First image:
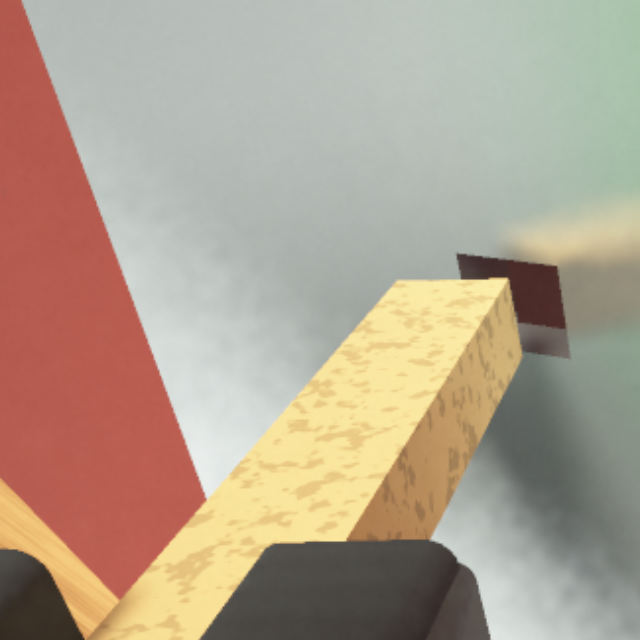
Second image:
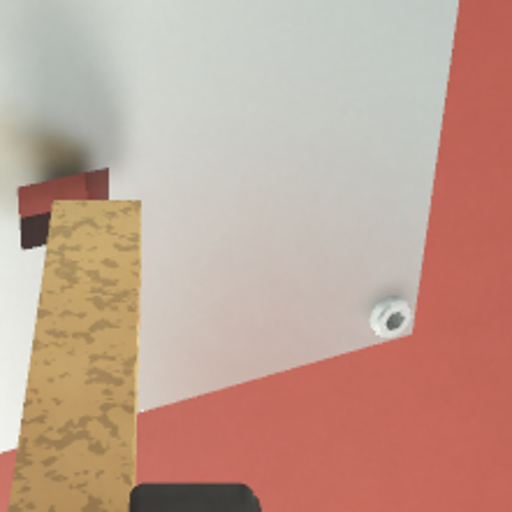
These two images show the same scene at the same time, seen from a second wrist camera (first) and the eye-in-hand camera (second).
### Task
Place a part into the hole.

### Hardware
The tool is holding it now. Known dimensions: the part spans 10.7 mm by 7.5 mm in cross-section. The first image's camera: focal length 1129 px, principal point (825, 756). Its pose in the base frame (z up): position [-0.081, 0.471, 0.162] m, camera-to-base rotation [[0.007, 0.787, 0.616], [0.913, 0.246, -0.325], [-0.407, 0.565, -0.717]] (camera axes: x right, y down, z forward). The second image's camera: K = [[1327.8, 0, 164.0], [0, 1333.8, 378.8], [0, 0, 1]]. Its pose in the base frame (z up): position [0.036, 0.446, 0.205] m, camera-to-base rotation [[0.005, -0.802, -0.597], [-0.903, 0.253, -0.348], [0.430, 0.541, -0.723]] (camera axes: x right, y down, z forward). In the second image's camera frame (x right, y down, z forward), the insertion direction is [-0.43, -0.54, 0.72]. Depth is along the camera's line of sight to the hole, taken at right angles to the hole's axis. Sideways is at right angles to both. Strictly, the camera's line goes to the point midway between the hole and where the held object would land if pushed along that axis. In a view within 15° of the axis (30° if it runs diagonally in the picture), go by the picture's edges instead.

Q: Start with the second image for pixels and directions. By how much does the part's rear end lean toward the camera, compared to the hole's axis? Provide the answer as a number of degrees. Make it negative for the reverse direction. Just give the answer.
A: 16
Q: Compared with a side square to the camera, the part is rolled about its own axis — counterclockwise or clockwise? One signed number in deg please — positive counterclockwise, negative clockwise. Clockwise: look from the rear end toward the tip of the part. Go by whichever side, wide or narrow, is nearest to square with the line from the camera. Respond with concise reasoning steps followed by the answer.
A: Across its tip, its midline runs from (54, 226) to (141, 226)
Square to the camera, that would run from (54, 222) to (141, 230)
So it's rolled about 6° counterclockwise
Answer: 6
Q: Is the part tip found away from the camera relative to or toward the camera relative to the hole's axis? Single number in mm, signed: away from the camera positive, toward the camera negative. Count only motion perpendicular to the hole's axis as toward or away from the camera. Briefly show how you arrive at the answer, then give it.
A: The second image: tip at (98, 226), hole at (65, 209)
The first image: tip at (461, 318), hole at (513, 306)
Let g be the gap along the axis, d the offset away from the second image's camera, and s the offset to the right in the second image
s ≈ 1.8 mm
In the second image it looks 4.2 mm out along the axis: 0.58 g + 0.82 d - 0.01 s = 4.2
In the first image it looks -0.9 mm across the axis (down is positive): -0.99 d + 0.15 s = -0.9
Solving: g = 5.6 mm, d = 1.2 mm
Answer: 1.2
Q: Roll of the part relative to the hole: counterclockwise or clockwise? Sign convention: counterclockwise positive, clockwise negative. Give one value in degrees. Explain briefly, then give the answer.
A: Across its tip, its midline runs from (54, 226) to (141, 226)
Matched to the hole, that would run from (54, 226) to (141, 226)
So it's rolled about 0°
Answer: 0
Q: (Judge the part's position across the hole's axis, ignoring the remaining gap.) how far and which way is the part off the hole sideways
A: 1.8 mm right
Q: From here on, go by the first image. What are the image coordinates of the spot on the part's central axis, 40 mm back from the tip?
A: (335, 508)
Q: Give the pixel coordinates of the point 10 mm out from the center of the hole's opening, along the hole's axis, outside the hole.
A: (450, 335)
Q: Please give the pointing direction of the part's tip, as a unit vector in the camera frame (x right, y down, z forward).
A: [-0.02, -0.63, 0.77]
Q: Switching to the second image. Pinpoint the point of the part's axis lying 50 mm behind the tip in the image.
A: (76, 487)
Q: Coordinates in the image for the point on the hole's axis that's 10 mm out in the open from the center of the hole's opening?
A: (96, 246)
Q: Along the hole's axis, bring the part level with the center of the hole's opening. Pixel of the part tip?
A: (80, 206)
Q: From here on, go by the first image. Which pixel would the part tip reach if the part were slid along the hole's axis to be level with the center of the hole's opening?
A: (496, 303)
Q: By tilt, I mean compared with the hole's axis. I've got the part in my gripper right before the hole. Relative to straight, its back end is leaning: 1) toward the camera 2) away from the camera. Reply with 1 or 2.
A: 1
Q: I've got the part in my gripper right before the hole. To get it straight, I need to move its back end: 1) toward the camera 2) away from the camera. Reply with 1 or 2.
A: 2
